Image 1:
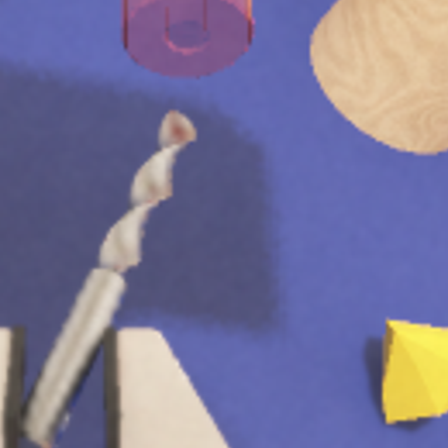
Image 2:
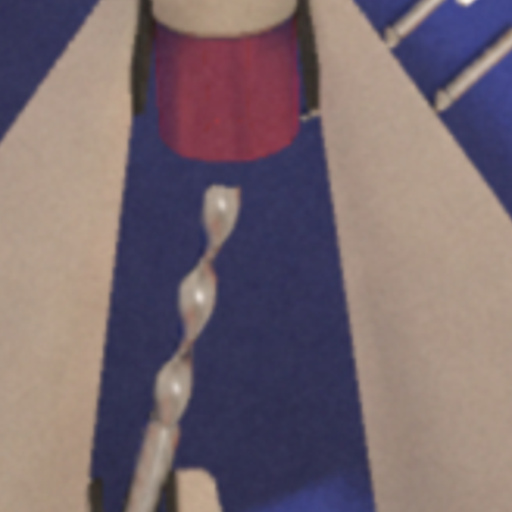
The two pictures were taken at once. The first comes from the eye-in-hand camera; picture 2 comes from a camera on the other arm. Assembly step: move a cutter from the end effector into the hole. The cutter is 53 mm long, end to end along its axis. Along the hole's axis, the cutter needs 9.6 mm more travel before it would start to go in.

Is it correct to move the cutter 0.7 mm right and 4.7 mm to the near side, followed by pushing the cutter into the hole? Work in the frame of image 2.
No. Tilt the cutter's tail end 17 degrees right and 16 degrees to the far side, pivoting on its leading end. Then make that move, and guide it straight in.
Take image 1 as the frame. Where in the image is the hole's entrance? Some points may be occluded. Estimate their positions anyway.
(187, 37)
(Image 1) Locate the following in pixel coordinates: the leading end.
(182, 124)
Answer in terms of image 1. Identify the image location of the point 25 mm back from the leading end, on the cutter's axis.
(119, 256)
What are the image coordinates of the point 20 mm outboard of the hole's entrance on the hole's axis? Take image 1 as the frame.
(191, 171)
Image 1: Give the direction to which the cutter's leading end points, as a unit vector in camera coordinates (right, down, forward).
[0.32, -0.66, 0.68]
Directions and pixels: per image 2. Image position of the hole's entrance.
(229, 130)
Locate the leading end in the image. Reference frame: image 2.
(225, 185)
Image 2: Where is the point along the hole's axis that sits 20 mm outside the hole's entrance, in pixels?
(235, 281)
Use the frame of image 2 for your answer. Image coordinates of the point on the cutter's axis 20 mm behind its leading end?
(183, 344)
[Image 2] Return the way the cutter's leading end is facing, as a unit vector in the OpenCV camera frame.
[0.26, -0.97, -0.03]
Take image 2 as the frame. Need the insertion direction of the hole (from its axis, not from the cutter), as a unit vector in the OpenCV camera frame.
[-0.03, -0.95, -0.31]
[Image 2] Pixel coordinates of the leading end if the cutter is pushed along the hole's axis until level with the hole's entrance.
(222, 112)
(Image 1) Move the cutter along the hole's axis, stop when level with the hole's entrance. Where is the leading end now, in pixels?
(180, 63)
